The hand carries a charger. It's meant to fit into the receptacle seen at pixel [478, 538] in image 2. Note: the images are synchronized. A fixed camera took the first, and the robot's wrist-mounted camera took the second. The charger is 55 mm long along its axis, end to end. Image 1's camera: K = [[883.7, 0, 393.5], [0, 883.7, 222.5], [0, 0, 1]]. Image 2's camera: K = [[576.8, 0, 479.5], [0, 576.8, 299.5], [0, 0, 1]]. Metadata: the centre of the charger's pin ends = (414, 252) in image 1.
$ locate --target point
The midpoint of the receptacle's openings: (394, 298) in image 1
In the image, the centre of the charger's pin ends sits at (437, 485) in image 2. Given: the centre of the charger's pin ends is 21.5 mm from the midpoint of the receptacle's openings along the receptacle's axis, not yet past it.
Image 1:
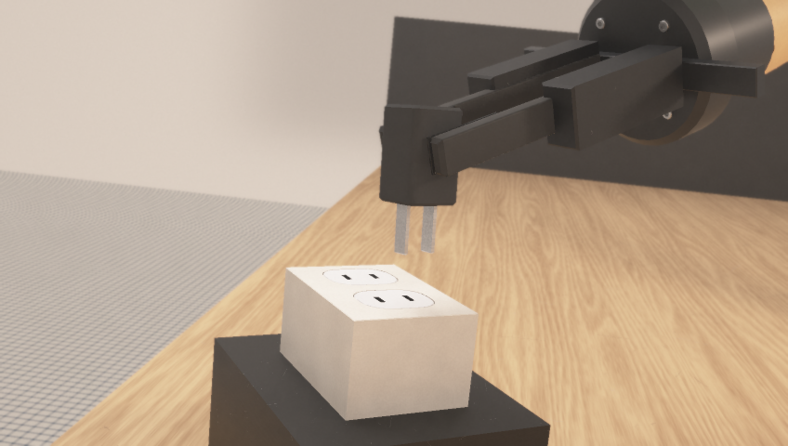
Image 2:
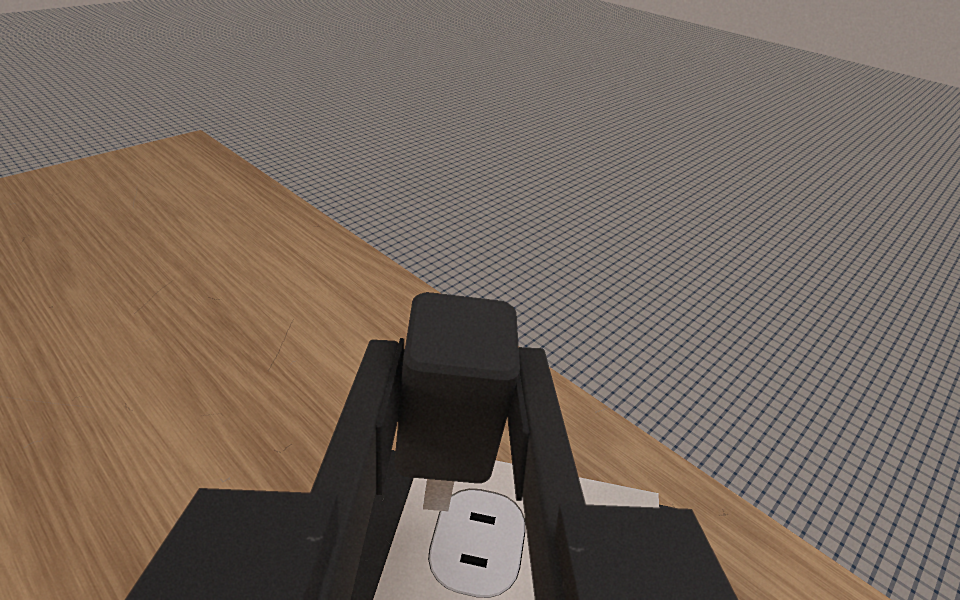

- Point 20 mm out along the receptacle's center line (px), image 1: (398, 249)
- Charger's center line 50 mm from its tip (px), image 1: (422, 118)
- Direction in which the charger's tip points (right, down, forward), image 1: [-0.06, 0.99, 0.12]
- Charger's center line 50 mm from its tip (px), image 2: (461, 346)
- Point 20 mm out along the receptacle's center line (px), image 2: (483, 497)
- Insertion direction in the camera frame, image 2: [-0.06, 0.78, 0.62]
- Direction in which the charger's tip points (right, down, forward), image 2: [-0.14, 0.76, 0.63]
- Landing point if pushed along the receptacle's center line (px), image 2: (435, 530)
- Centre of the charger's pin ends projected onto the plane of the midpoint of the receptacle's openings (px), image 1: (408, 307)
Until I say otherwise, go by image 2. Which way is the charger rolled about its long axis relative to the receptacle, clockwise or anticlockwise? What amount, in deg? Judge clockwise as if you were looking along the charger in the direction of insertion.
Anticlockwise, 11 degrees
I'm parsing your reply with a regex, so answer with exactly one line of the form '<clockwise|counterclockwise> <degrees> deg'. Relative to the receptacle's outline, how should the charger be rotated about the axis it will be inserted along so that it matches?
clockwise 11 deg
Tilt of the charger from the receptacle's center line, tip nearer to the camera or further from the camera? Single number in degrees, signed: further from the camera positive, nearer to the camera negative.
1
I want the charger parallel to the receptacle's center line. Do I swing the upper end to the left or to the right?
Left
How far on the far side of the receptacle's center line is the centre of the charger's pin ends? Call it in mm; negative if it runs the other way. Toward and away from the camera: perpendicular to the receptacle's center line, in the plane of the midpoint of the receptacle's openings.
1.5
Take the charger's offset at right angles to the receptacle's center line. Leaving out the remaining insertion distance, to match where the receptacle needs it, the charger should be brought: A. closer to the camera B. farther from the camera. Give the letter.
A
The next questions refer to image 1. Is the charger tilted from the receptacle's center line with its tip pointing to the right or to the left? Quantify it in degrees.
Right, 2 degrees
